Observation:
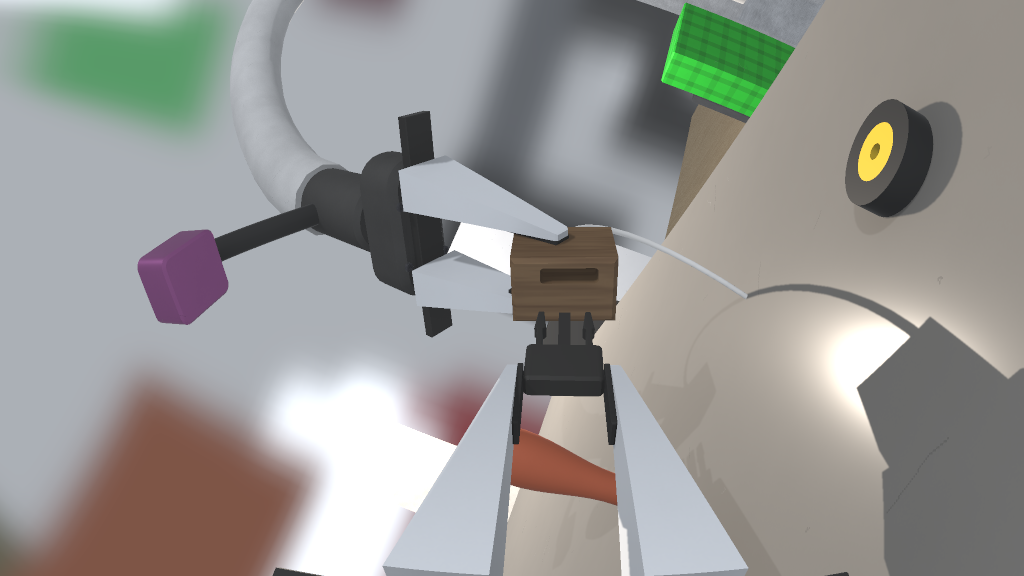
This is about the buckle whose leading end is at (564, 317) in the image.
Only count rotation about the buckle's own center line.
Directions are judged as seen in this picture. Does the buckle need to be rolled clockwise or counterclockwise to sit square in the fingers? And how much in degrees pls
0.0°
